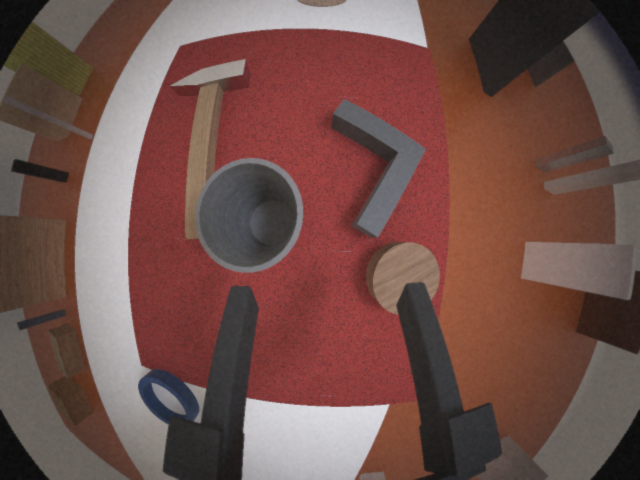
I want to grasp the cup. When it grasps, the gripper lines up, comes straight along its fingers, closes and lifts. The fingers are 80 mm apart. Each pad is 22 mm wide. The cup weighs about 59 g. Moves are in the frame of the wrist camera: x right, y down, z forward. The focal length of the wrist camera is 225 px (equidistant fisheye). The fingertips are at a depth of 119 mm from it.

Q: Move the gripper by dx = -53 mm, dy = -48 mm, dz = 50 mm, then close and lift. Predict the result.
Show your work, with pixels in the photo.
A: Open fingertips: (211, 219) and (308, 216)
Their height above the table: 53 mm
Way in: clear.
The fingers overlap it by 51 mm from their tips.
Width at the pads: 67 mm
Once gripped, the pads press on it about 10° from head-on.
Weight: about 59 g
Center of mass: (262, 219)
The pads can hold that.
Answer: It's held firmly, and lifts cleanly.

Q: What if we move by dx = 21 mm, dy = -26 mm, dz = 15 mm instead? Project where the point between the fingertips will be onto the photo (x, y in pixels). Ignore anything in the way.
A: (362, 247)

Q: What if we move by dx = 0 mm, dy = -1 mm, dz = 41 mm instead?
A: (326, 280)

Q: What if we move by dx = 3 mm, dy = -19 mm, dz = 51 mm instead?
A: (330, 255)

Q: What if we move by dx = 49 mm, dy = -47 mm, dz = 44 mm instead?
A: (391, 218)

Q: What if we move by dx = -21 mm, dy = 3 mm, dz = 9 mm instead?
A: (292, 297)

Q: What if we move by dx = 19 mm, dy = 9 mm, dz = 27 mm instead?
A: (355, 299)

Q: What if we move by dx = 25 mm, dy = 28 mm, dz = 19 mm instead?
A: (365, 329)

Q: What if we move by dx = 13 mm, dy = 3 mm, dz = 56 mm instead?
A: (342, 283)
